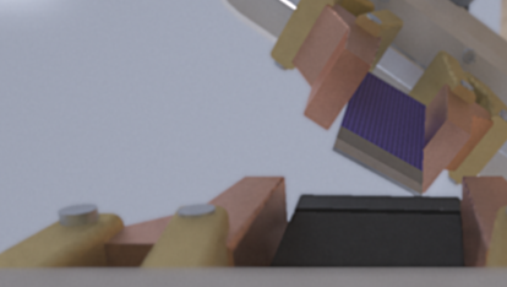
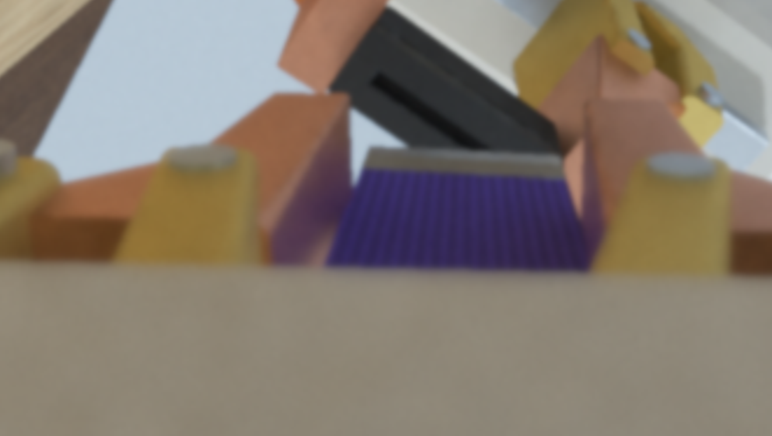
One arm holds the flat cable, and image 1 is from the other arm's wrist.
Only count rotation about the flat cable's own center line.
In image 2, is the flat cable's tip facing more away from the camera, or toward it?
away
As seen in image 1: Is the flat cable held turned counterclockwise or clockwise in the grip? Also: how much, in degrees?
3° counterclockwise
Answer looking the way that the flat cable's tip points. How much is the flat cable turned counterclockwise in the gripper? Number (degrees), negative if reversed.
-3
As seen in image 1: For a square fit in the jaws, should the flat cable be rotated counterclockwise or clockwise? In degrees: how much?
3° clockwise
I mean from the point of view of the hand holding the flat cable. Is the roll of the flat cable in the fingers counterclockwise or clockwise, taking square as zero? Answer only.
clockwise
